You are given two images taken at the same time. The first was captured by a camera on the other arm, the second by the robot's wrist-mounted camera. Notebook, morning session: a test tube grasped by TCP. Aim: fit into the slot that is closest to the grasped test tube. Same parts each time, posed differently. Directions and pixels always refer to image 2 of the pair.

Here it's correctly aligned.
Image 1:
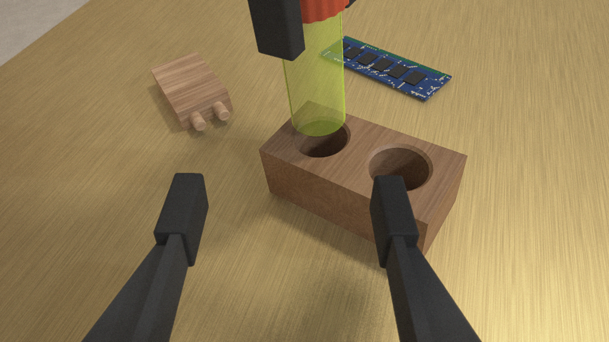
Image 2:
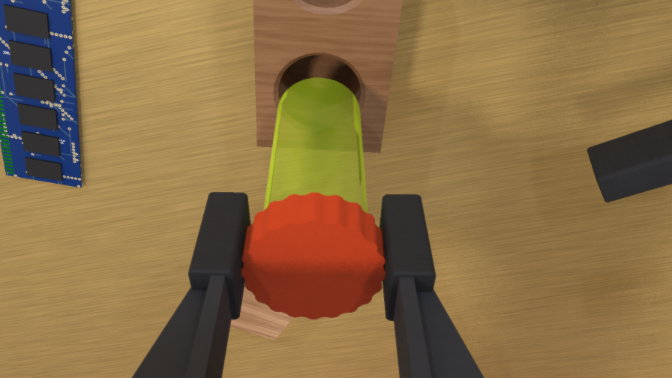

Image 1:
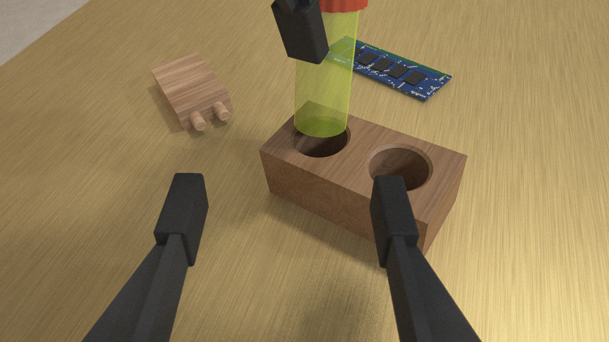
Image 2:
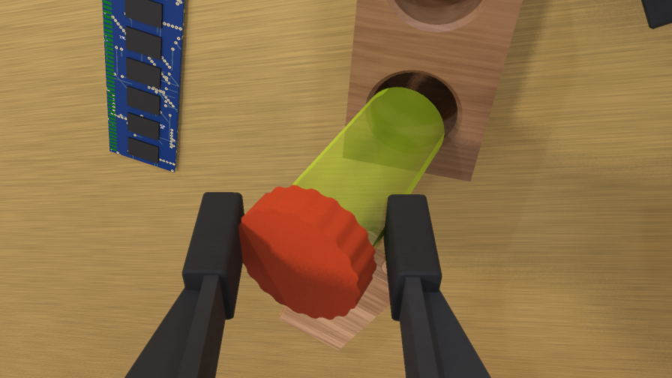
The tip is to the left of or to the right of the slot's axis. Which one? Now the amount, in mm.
left, 2 mm
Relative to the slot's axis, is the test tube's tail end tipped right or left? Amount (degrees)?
left, 14.6°
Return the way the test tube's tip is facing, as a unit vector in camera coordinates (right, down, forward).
[0.45, -0.56, 0.70]
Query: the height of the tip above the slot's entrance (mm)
5 mm

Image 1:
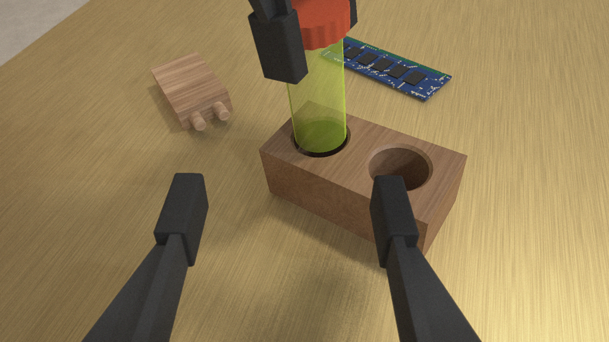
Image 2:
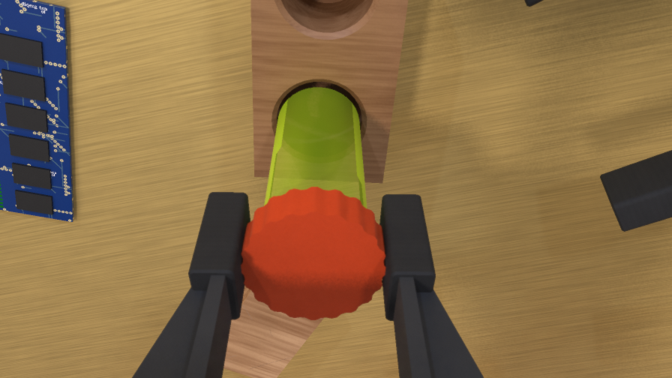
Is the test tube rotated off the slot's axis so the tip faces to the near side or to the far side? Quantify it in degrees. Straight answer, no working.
0.0°
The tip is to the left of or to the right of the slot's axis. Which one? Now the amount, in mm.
0 mm
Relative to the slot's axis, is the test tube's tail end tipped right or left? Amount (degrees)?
0.0°
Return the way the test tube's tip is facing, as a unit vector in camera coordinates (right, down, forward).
[-0.01, -0.58, 0.82]
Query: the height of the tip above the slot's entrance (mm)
0 mm
